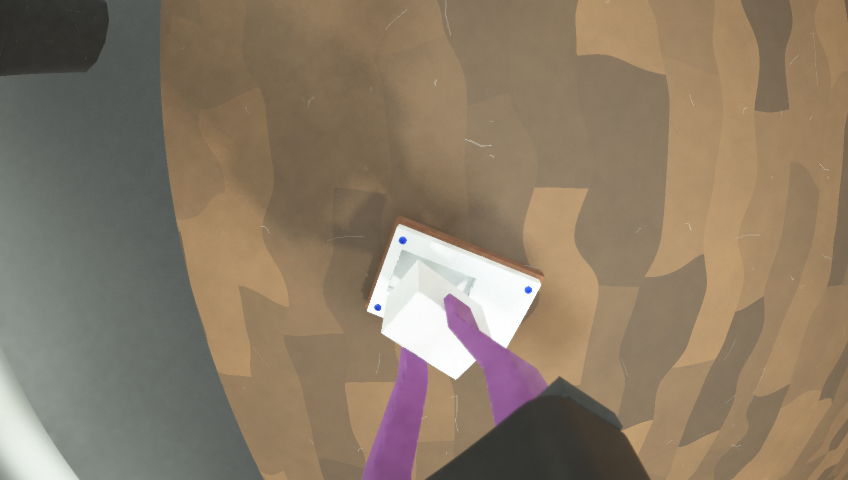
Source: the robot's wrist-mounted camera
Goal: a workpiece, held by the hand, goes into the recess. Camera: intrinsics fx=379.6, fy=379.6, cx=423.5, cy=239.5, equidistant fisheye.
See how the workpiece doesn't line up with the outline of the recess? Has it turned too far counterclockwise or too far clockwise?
clockwise
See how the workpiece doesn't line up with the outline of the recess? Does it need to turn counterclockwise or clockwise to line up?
counterclockwise
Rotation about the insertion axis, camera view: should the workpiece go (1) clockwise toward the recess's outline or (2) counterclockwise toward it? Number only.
2
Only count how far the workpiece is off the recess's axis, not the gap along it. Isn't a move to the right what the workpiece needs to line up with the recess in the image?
No
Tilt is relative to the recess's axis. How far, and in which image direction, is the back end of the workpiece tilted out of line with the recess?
8° to the right
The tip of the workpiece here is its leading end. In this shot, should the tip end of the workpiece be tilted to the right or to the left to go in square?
It should be tilted to the right.
